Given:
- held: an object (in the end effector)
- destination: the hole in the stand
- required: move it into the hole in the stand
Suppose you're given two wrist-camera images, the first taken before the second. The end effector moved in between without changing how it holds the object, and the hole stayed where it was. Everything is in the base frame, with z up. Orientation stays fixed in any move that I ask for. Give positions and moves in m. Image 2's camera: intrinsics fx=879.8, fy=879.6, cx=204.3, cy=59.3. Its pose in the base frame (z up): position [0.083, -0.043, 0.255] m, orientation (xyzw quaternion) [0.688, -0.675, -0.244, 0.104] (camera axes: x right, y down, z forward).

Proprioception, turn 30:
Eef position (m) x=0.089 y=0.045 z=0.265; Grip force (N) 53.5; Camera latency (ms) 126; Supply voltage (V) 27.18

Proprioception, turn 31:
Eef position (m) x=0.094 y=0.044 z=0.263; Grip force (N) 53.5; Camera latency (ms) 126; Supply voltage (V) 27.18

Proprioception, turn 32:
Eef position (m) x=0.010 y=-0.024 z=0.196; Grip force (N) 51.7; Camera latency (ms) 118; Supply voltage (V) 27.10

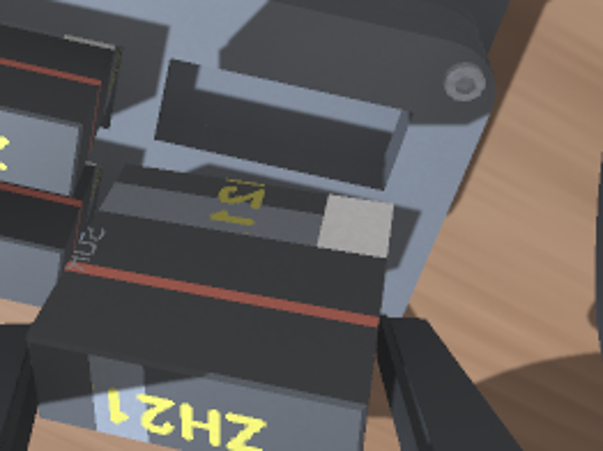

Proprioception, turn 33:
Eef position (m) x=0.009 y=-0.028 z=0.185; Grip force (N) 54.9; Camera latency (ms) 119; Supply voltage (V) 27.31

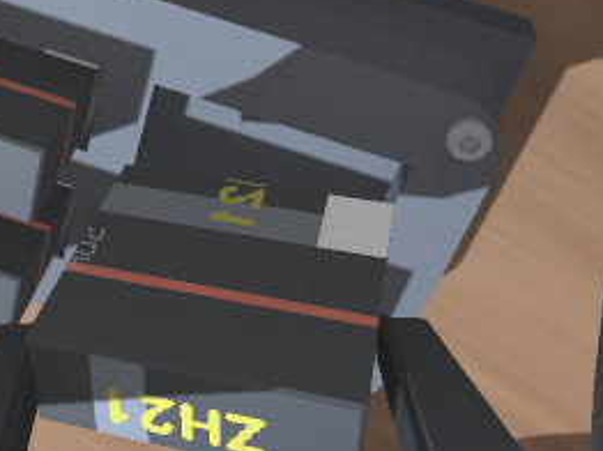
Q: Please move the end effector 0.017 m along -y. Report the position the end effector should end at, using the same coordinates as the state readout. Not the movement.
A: x=0.009 y=-0.045 z=0.185
